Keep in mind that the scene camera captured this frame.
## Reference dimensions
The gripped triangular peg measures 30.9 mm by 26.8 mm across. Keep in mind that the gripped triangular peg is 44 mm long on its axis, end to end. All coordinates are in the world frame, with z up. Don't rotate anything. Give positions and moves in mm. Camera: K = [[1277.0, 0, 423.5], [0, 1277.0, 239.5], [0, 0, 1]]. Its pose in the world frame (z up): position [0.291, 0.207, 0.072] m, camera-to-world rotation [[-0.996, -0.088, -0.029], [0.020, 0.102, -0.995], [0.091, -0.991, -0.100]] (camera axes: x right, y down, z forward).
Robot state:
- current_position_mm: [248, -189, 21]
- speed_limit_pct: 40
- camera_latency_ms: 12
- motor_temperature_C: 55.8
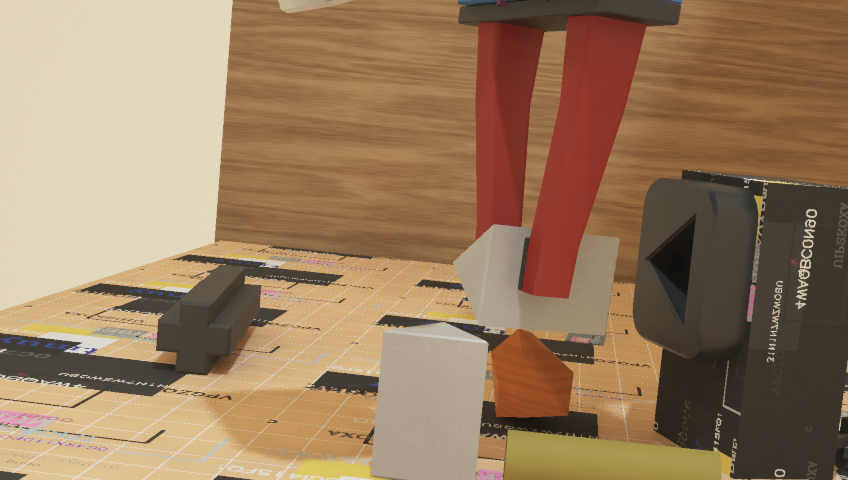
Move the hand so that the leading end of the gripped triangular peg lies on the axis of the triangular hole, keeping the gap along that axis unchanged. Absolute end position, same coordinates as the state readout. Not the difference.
[251, -203, 25]
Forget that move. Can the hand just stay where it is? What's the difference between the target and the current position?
[0, 0, 0]
